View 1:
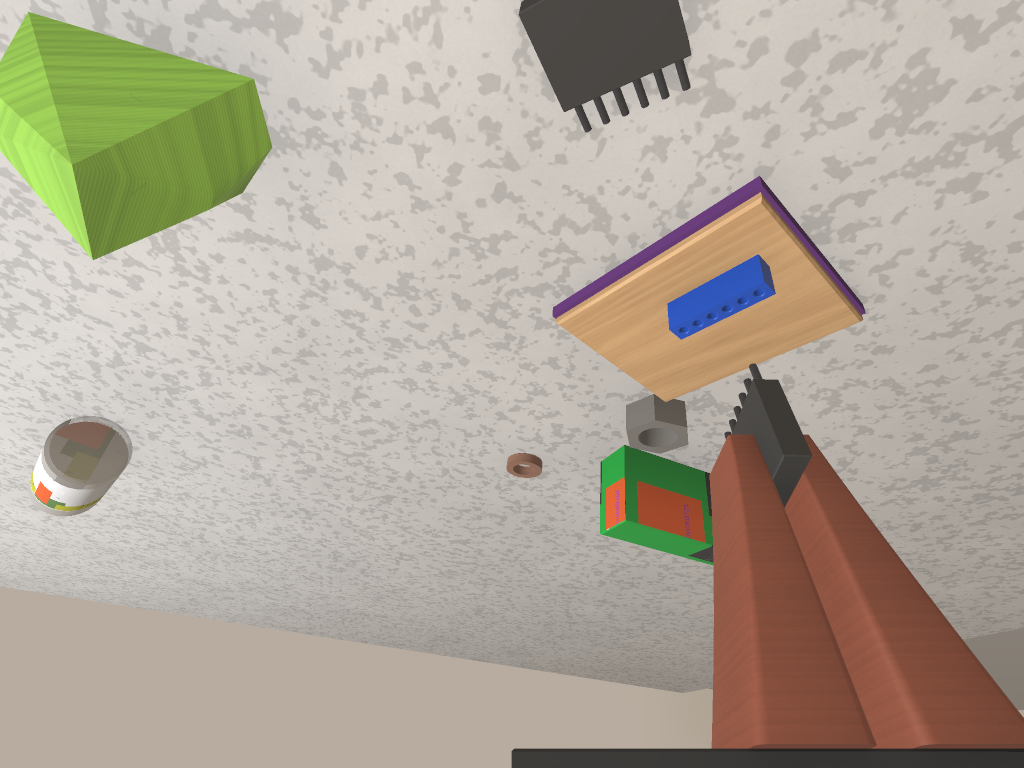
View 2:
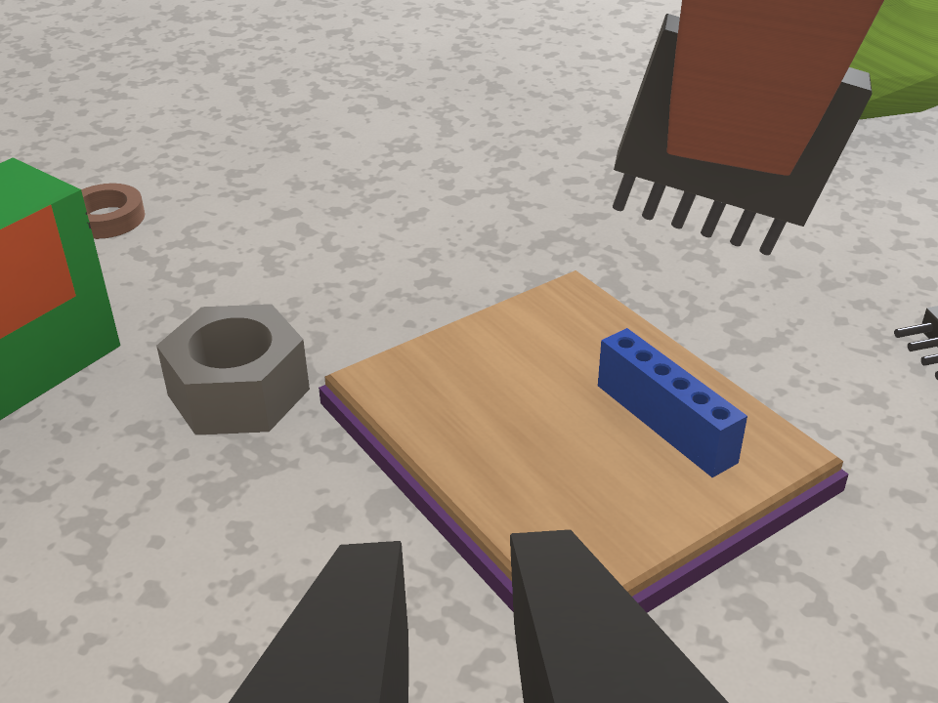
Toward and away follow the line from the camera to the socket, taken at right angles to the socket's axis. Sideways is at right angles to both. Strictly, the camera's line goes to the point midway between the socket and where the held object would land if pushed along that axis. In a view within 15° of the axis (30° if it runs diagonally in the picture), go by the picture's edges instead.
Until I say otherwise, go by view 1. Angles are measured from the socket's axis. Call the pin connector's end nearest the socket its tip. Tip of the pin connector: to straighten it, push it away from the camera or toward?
Toward

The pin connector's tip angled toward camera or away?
away

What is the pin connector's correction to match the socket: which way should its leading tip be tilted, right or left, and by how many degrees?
Right, 7 degrees

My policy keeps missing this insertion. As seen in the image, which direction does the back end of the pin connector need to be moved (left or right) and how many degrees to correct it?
Left, 7 degrees

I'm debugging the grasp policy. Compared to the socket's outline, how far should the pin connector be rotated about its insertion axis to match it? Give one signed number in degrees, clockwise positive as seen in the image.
43°

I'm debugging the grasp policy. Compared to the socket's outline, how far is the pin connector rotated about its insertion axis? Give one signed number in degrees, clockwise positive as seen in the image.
-43°

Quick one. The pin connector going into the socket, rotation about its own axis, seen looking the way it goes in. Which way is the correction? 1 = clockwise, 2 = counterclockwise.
1

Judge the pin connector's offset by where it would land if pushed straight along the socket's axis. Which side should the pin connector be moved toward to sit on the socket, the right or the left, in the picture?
left

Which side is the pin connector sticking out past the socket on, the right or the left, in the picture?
right
